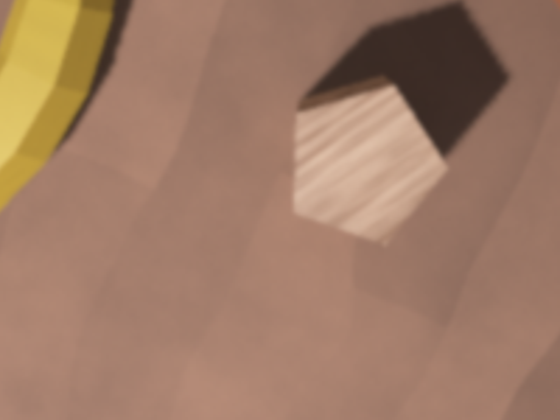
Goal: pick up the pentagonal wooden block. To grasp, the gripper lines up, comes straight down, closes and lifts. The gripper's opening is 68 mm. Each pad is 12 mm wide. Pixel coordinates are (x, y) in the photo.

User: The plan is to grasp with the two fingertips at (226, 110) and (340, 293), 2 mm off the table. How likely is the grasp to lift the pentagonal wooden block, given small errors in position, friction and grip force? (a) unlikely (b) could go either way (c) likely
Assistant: a
